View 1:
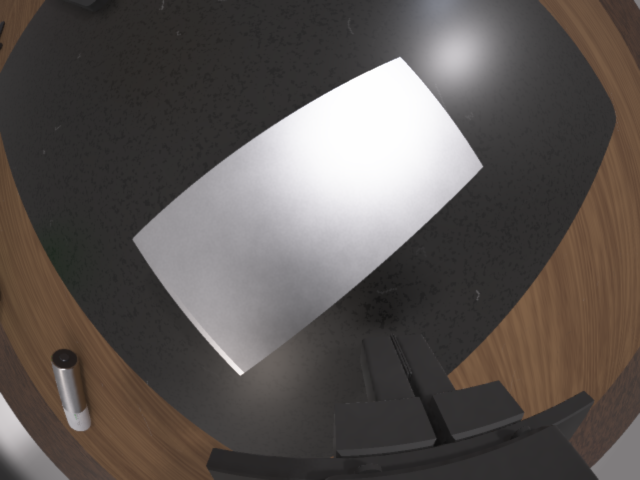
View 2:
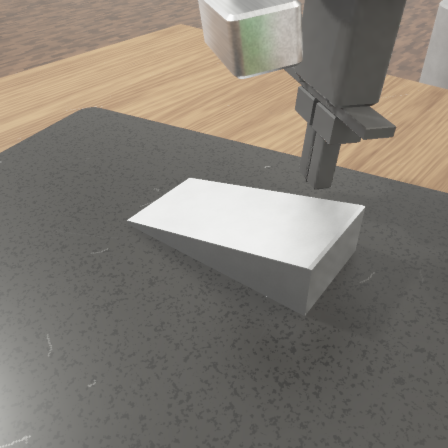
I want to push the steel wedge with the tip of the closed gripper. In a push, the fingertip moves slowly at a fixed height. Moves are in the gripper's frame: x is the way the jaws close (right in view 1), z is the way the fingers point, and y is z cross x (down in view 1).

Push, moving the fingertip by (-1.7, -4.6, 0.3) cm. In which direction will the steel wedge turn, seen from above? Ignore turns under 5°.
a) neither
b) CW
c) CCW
c

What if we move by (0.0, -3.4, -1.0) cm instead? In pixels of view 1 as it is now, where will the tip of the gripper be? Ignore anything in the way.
(407, 267)

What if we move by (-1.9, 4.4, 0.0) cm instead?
(336, 423)
